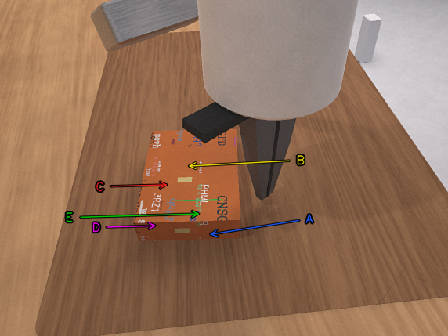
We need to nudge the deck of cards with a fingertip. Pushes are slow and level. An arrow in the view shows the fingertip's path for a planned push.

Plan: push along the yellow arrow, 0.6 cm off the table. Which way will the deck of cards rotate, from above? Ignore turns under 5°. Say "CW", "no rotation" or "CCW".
CCW
